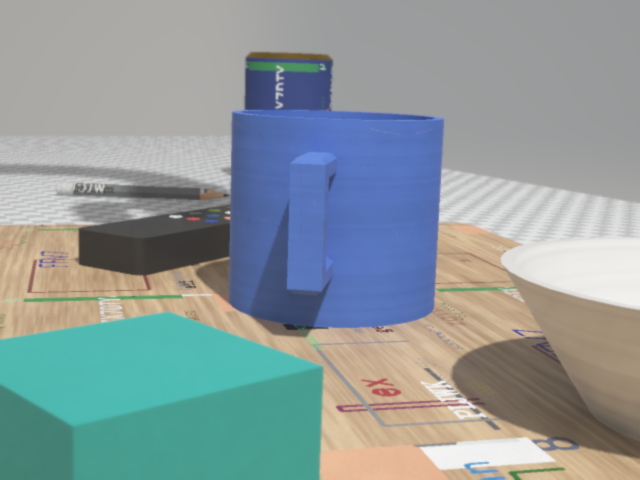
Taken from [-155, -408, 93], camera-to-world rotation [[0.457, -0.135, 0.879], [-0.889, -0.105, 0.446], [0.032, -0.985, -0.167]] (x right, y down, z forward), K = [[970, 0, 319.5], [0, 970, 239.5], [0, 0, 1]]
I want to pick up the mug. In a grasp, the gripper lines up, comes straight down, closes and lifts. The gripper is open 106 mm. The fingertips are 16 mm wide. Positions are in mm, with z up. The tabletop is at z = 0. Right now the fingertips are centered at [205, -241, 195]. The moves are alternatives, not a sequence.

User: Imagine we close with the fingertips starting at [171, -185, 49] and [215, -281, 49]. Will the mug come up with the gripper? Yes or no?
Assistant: Yes

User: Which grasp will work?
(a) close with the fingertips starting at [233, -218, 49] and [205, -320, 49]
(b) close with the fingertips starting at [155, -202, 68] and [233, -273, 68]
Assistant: (b)

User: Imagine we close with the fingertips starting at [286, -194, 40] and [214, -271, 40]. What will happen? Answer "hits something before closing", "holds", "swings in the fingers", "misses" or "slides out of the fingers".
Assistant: hits something before closing

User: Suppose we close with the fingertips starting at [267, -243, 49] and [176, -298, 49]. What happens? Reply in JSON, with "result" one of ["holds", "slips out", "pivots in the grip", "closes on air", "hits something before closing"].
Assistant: {"result": "slips out"}

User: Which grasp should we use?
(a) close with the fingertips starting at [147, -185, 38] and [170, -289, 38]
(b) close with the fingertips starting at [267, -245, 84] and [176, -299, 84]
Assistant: (a)
